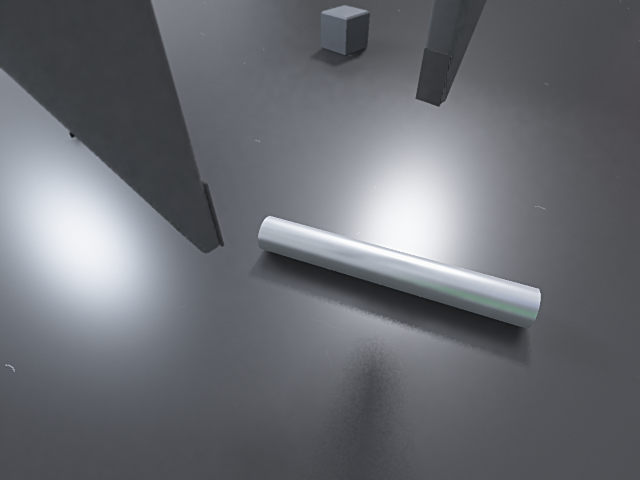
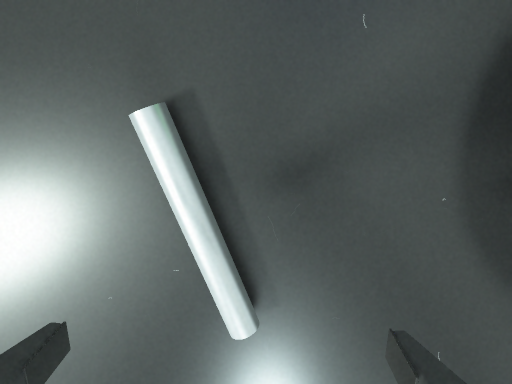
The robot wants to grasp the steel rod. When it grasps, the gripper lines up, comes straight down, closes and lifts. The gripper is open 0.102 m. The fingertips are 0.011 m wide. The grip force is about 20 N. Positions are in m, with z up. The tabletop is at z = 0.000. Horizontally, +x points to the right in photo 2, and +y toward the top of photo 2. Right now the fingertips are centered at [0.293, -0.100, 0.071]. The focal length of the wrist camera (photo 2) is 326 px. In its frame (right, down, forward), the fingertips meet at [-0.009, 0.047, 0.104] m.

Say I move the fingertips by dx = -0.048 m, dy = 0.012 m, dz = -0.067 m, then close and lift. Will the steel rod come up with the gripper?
Yes.
